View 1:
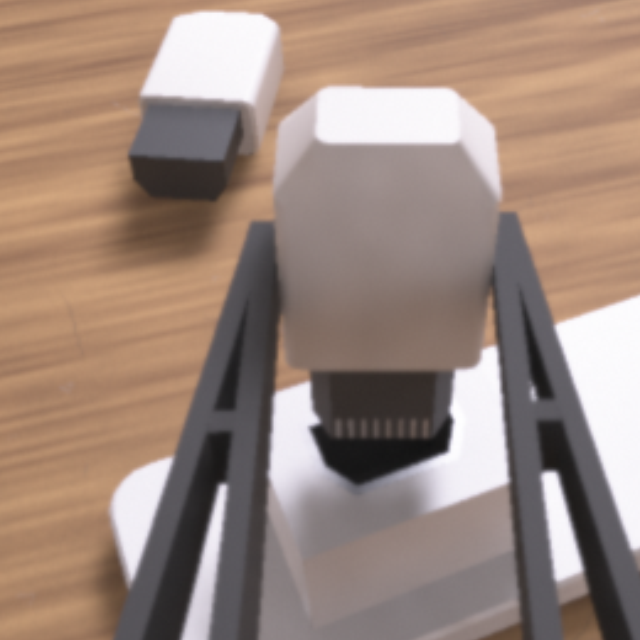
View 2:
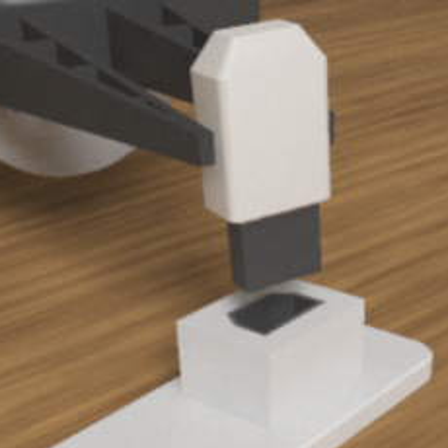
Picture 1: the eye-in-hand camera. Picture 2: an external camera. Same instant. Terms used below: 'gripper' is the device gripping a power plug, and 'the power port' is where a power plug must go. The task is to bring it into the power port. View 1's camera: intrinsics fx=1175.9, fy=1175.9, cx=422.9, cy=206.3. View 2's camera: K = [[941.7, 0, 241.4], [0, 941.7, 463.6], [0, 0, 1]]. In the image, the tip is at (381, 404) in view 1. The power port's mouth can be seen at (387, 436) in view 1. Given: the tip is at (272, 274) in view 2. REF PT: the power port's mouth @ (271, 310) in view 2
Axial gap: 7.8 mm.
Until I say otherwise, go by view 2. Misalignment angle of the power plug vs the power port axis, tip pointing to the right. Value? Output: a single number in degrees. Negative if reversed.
2
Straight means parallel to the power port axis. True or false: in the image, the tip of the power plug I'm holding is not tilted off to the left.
True
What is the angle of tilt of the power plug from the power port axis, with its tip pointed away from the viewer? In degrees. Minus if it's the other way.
1
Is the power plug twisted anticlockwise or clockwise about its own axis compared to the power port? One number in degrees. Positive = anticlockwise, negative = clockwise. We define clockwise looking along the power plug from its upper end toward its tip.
-22
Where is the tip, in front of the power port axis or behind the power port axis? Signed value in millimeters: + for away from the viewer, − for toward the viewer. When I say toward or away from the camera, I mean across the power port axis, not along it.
0.8
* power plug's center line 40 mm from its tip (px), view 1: (386, 171)
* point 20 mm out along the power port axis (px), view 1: (383, 338)
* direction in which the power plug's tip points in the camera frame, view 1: [-0.04, 0.72, 0.70]
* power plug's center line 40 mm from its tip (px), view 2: (259, 72)
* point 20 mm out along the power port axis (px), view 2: (269, 218)
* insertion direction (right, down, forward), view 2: [0.04, 0.83, 0.56]
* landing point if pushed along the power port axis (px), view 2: (273, 308)
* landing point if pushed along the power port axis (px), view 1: (383, 439)
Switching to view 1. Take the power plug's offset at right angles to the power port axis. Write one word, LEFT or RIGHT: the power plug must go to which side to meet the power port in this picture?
RIGHT
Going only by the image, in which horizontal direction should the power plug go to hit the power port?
Rightward
